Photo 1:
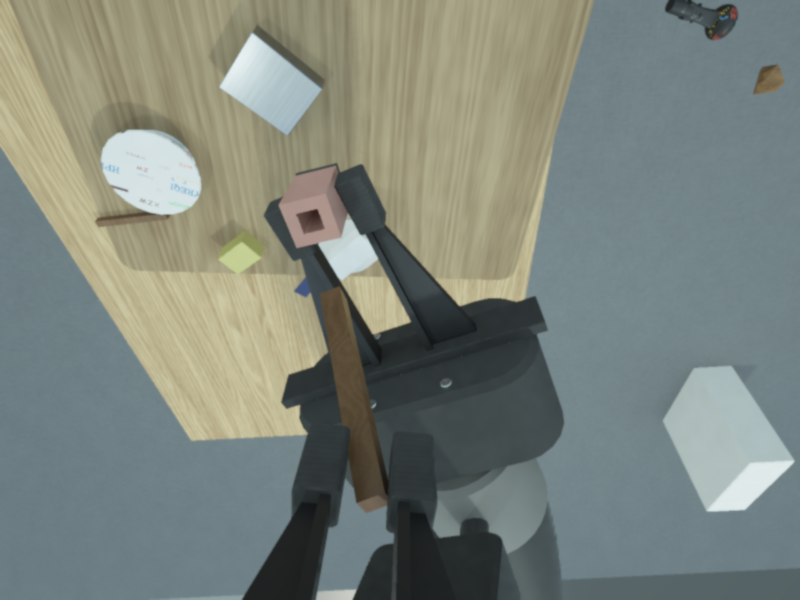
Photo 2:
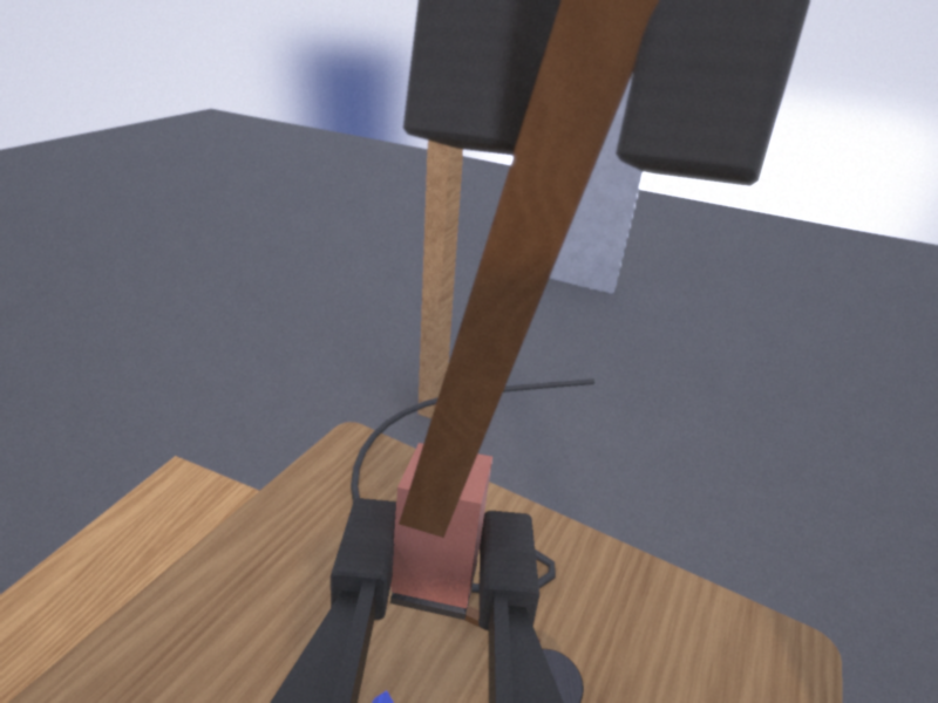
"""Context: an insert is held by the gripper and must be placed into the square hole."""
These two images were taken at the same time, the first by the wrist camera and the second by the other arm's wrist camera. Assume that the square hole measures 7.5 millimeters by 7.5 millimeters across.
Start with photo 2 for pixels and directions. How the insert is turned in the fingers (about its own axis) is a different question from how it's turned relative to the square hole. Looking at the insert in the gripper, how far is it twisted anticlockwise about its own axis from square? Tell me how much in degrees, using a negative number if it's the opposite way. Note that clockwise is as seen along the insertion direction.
21.9

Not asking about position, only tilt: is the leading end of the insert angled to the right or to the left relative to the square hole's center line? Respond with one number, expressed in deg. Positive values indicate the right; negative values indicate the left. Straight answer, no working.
-9.1

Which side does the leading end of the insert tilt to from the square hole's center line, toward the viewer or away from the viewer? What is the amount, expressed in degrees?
away, 14.9 degrees

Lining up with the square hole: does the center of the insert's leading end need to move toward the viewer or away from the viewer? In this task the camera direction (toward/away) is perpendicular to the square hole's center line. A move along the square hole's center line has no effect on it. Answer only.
away

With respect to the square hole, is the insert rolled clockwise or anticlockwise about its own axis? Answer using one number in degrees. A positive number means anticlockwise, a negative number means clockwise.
2.9
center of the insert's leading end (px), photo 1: (333, 296)
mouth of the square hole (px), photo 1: (310, 221)
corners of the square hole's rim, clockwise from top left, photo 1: (296, 214), (317, 209), (325, 229), (304, 234)
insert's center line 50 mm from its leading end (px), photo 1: (358, 421)
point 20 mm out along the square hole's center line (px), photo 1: (299, 250)
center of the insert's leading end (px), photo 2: (426, 511)
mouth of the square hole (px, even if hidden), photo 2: (447, 471)
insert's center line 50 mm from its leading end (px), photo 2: (527, 228)
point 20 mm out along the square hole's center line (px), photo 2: (457, 383)
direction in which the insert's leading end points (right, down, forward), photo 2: [-0.25, 0.75, 0.61]
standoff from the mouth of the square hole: 9.4 mm
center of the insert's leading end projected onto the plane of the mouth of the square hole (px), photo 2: (422, 558)
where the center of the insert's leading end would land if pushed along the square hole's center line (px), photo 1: (336, 282)
